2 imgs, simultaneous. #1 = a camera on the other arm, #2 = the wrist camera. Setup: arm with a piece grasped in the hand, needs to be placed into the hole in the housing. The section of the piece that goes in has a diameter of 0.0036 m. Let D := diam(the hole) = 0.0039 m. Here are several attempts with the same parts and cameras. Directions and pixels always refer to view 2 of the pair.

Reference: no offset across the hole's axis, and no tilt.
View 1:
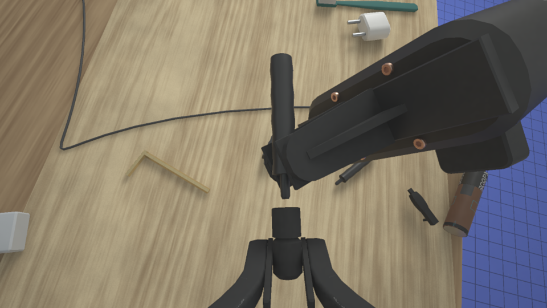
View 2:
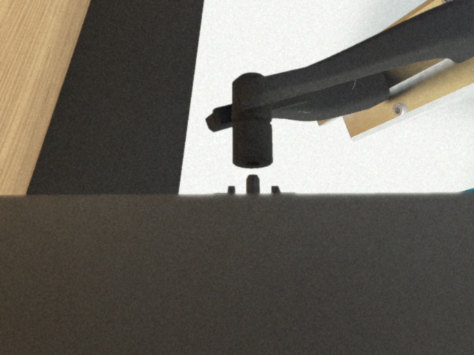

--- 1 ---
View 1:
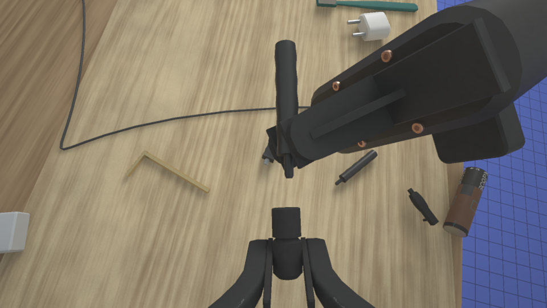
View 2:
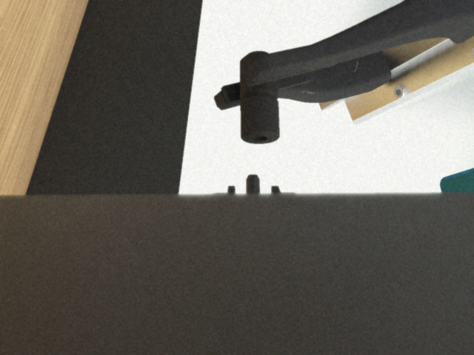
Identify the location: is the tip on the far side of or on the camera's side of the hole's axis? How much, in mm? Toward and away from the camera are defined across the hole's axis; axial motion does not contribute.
camera's side, 3.2 mm
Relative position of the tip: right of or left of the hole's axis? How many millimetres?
left, 2.2 mm
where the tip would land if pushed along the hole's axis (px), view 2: (252,134)
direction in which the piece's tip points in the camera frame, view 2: [-0.01, -0.97, 0.25]
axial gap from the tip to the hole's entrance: 10.9 mm

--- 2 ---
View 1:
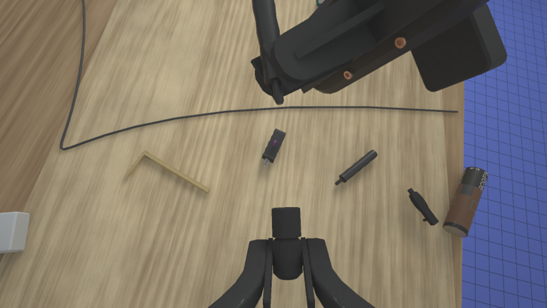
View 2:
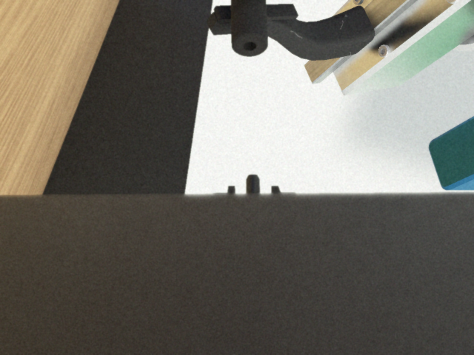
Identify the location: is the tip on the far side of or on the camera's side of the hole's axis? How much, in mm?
far side, 1.1 mm
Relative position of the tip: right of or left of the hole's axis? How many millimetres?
left, 0.2 mm
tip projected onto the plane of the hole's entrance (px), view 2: (249,48)
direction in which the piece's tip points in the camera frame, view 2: [-0.01, -0.97, 0.25]
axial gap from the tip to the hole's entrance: 39.4 mm
